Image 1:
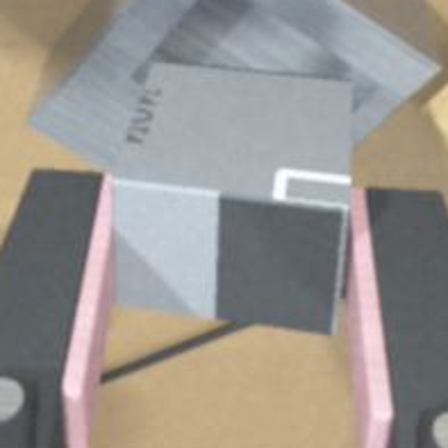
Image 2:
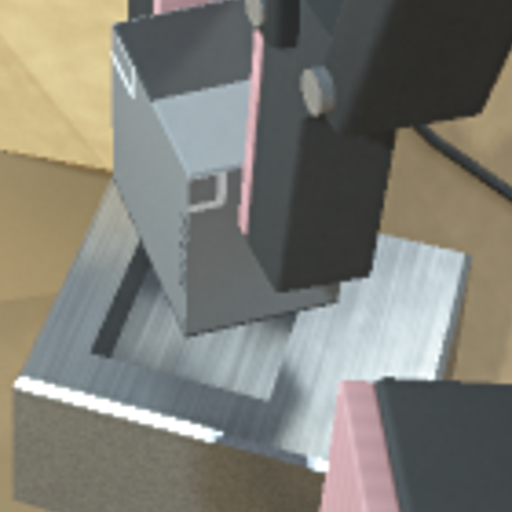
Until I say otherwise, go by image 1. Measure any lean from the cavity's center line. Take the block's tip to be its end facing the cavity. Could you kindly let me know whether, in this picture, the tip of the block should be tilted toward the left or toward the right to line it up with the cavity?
The tip should be tilted toward the left.
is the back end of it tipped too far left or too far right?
left
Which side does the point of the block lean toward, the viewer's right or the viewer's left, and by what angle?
The viewer's right, 5°
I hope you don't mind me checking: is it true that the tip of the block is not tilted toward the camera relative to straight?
Yes
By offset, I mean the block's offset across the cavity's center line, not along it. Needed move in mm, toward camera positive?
0.9 mm
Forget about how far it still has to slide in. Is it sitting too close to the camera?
No
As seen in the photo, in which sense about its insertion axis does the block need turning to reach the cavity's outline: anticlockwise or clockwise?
clockwise
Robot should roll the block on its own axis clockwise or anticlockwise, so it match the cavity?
clockwise
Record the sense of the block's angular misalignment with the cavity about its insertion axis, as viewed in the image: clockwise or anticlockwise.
anticlockwise
